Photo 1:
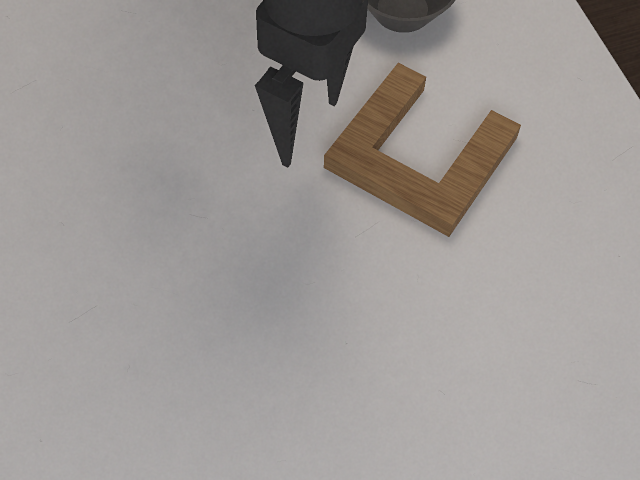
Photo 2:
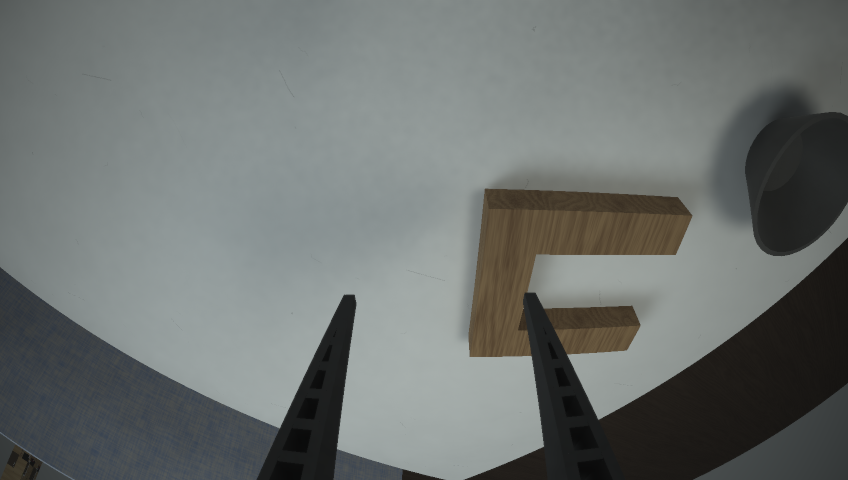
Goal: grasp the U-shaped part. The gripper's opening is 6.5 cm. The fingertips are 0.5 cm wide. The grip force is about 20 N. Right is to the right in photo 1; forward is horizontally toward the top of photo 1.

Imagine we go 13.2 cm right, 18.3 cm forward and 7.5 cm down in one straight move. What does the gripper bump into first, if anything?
The bowl
